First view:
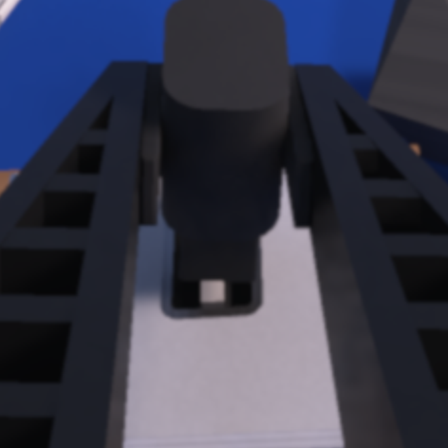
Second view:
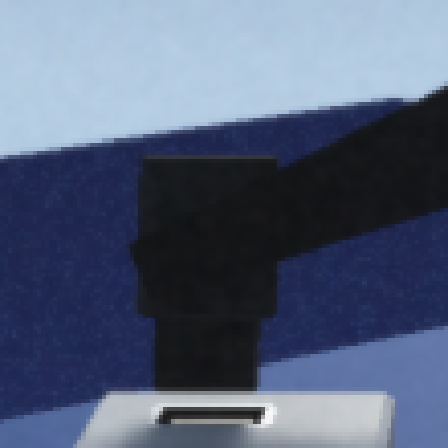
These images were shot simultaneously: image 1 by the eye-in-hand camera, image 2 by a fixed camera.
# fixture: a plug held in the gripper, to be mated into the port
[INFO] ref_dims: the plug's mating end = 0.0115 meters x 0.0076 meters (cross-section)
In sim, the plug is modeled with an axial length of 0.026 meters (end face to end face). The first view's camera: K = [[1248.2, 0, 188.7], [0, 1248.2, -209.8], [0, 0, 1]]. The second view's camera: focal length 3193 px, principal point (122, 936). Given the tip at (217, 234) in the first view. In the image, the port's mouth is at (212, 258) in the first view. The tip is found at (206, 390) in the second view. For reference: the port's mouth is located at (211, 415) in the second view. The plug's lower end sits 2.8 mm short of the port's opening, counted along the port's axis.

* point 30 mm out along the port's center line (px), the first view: (178, 38)
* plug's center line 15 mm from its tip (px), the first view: (221, 131)
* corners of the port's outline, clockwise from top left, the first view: (174, 214), (250, 209), (252, 306), (170, 310)
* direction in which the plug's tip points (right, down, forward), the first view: [-0.02, 0.85, 0.52]
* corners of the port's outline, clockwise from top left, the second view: (162, 407), (267, 407), (261, 424), (154, 423)
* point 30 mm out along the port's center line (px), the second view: (207, 146)
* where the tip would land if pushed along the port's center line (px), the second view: (206, 414)
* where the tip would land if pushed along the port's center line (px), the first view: (219, 253)
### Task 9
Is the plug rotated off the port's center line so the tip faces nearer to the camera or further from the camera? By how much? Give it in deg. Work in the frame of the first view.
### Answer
2 degrees further
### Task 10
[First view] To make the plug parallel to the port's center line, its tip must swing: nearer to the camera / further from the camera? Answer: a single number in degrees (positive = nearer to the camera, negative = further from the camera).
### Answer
2
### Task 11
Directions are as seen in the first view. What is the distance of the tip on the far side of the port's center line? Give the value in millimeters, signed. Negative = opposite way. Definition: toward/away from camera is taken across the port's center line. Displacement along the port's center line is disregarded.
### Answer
1
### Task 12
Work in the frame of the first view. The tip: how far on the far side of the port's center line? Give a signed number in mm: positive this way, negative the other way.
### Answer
1
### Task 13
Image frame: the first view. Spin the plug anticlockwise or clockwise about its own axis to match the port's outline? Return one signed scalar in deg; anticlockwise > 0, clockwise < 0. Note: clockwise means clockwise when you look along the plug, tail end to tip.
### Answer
-1
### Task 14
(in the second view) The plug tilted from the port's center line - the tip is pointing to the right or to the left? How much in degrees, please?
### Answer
2 degrees left
